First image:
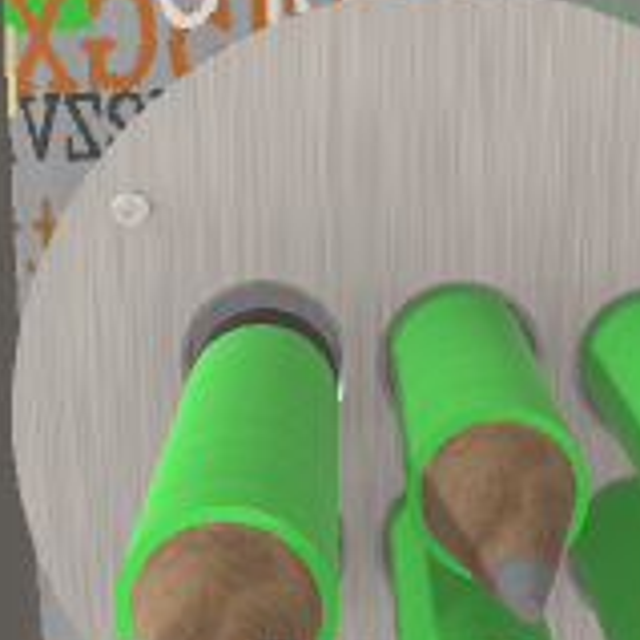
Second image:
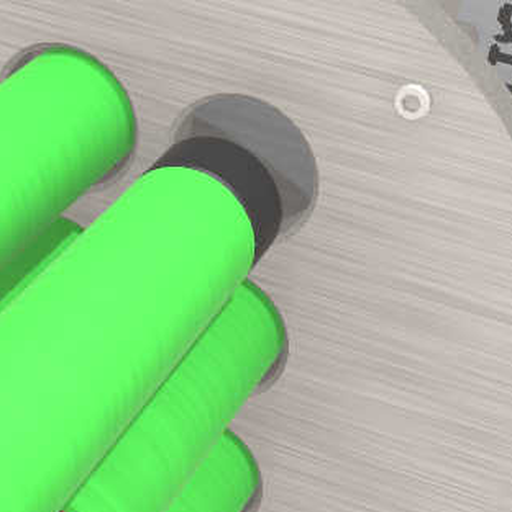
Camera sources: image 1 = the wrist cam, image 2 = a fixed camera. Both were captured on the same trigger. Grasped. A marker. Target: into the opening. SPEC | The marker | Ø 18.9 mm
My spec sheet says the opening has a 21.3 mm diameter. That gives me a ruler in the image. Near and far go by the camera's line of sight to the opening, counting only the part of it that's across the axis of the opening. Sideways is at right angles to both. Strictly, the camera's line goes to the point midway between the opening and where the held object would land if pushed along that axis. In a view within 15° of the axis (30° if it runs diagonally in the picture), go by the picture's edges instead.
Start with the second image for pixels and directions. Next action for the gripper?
It's lined up and straight, so slide it straight in.
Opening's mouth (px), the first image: (264,363)
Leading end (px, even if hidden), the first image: (266,376)
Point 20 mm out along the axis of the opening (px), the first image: (255,402)
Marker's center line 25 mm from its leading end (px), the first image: (256,430)
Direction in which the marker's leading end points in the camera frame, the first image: [0.00, -0.45, 0.89]
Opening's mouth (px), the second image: (239,172)
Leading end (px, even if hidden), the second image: (218,199)
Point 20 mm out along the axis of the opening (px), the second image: (181,235)
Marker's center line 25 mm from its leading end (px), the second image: (140,285)
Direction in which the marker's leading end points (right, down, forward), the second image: [0.41, -0.52, 0.75]
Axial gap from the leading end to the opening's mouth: 7 mm
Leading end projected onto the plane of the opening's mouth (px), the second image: (238,176)
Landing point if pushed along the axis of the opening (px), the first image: (268,362)

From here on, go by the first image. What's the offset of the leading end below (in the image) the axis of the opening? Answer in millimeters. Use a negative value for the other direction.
0
